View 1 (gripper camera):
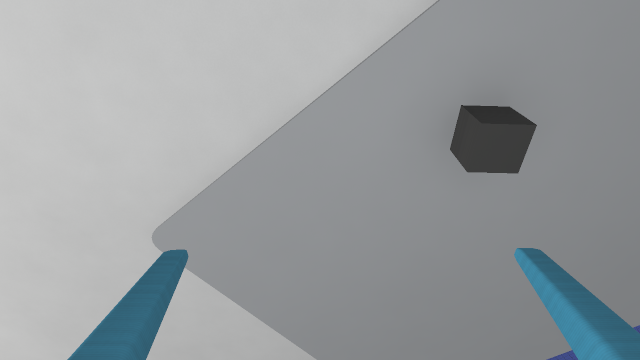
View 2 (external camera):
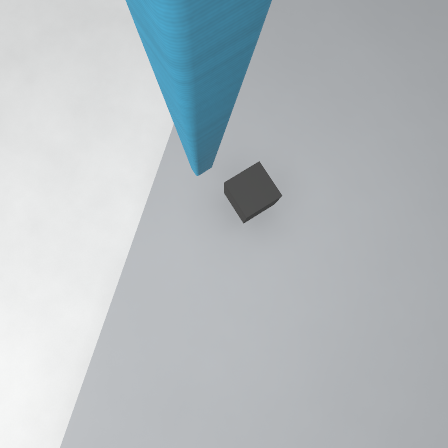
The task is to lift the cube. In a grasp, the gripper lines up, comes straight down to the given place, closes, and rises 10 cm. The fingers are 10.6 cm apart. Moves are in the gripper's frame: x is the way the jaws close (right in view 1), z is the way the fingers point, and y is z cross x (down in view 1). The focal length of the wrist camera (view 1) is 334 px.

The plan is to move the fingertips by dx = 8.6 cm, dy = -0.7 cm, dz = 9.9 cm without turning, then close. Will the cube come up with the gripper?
Yes.

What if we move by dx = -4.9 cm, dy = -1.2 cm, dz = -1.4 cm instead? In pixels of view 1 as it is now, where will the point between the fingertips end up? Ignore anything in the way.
(177, 254)

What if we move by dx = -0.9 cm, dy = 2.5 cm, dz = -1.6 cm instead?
(325, 345)

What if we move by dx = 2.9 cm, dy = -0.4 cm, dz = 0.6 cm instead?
(436, 230)
